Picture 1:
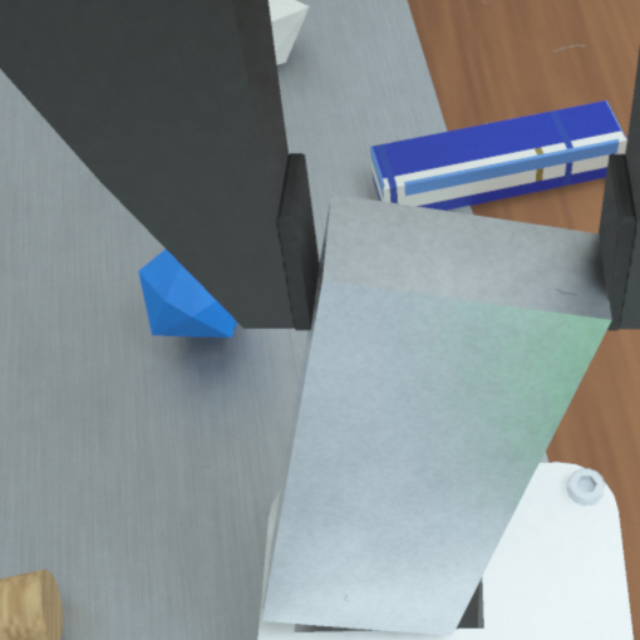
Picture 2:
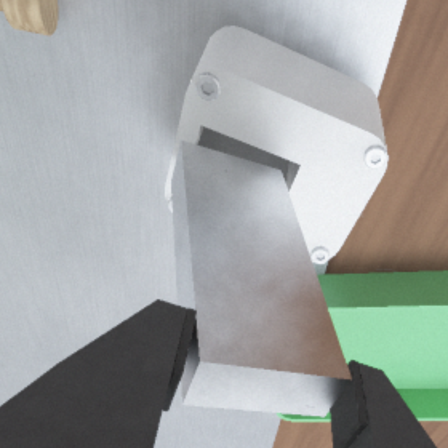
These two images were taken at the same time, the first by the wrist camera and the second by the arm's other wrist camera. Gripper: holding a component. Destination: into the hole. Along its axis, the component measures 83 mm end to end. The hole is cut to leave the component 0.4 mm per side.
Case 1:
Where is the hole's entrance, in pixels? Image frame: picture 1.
x=390, y=590
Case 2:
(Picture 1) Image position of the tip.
x=360, y=591
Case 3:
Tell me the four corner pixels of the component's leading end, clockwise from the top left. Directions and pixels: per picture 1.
x=270, y=547, x=451, y=563, x=452, y=635, x=262, y=620
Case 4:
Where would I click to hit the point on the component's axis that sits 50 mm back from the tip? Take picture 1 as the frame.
x=414, y=424
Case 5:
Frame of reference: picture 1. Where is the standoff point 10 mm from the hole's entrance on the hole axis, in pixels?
x=387, y=568
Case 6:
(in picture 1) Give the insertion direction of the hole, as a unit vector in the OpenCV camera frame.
[-0.01, 0.58, 0.81]
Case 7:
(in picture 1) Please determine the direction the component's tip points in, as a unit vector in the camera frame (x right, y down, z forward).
[-0.22, 0.64, 0.74]
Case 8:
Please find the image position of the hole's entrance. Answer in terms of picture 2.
x=245, y=165
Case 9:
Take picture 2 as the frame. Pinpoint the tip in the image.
x=226, y=175
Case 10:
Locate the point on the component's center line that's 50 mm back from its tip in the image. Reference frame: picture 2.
x=247, y=282
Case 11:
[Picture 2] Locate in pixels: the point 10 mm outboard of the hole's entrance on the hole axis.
x=241, y=182
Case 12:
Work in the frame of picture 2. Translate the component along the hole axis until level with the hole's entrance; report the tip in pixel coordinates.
x=229, y=166
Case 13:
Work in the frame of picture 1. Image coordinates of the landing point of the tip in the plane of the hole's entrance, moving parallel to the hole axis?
x=362, y=603
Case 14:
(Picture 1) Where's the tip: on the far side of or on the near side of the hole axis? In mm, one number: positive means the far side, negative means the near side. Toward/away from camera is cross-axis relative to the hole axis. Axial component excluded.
-1.3
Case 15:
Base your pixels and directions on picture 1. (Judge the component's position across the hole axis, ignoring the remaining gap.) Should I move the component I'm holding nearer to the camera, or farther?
I should move it farther.
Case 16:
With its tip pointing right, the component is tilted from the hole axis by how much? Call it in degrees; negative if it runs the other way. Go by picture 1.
-13
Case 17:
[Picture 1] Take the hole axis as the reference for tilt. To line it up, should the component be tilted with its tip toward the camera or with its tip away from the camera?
Tilt it 3° with its tip away from the camera.
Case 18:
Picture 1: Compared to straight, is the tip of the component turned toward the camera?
Yes
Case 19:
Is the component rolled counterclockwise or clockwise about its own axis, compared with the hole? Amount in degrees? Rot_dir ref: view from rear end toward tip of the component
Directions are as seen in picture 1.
clockwise, 1 degree
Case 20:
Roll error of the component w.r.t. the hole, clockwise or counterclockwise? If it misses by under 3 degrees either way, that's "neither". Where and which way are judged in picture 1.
neither
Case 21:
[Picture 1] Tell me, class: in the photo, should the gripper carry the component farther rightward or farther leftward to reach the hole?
It should carry it farther rightward.
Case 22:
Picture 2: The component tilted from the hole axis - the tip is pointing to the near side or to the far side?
far side
